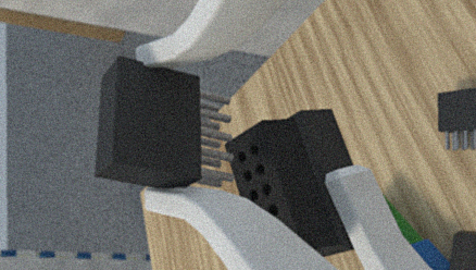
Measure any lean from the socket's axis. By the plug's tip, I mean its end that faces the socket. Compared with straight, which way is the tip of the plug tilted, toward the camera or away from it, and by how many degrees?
Toward the camera, 5°

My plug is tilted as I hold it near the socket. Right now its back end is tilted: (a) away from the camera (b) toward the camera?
a

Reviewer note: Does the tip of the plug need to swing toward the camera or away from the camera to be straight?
The tip needs to swing 5° away from the camera.

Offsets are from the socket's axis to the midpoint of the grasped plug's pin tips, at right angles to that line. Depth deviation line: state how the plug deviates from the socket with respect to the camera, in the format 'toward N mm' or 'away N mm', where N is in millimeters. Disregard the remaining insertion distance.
away 2.2 mm

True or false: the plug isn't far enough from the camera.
False

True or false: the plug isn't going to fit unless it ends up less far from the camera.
True

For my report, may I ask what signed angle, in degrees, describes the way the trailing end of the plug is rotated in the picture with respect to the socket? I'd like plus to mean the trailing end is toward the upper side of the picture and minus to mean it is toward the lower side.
+15°

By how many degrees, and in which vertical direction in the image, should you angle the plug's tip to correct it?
15° up

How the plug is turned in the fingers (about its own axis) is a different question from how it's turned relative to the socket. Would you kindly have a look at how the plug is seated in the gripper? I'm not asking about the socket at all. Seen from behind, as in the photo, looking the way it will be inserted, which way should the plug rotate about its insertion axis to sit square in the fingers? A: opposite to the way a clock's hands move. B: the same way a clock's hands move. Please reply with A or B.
B

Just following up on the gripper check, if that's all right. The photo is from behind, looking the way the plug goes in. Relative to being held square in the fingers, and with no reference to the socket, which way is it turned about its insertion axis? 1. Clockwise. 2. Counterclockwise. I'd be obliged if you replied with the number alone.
2

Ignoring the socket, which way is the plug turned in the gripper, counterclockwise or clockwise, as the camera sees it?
It's turned counterclockwise in the gripper.

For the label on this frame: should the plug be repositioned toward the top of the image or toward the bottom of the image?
Bottom

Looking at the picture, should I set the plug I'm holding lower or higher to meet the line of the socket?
lower

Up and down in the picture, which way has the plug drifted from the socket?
Up
